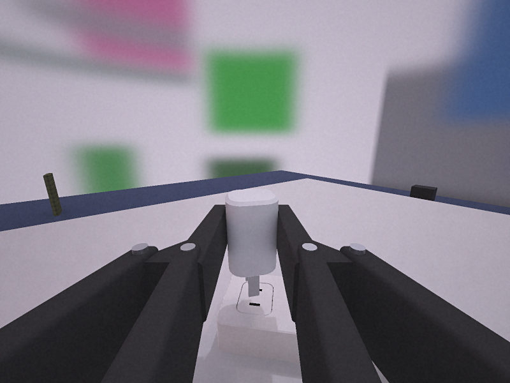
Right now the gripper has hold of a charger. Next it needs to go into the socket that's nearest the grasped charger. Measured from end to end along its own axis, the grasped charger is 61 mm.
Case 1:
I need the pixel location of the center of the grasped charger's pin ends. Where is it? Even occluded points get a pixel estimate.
[252, 287]
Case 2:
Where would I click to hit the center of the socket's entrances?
[255, 296]
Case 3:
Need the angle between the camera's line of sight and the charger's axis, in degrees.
46°
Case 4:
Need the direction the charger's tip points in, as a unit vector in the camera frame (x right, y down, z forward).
[0.00, 0.95, 0.30]
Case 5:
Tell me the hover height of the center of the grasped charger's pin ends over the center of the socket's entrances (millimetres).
11.7 mm
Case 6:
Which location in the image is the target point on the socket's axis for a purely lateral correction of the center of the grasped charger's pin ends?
[256, 281]
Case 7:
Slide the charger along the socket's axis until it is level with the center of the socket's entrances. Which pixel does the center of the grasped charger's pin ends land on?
[252, 303]
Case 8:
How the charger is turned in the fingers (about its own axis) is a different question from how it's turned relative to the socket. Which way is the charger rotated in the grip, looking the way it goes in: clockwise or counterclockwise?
counterclockwise
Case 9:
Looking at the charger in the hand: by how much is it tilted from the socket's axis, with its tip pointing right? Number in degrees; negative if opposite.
0
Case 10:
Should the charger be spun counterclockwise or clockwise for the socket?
Clockwise
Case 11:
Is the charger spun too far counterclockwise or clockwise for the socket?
Counterclockwise
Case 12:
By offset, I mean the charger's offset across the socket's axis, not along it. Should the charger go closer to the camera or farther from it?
Farther
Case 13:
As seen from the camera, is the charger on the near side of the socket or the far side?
near
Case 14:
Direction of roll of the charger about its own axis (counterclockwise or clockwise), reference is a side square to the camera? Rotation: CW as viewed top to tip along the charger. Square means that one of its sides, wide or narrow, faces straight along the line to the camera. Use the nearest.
counterclockwise
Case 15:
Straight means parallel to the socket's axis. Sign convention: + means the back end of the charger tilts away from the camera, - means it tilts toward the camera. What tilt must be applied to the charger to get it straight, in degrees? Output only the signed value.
+3
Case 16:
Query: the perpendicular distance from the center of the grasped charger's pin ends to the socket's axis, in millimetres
5.9 mm
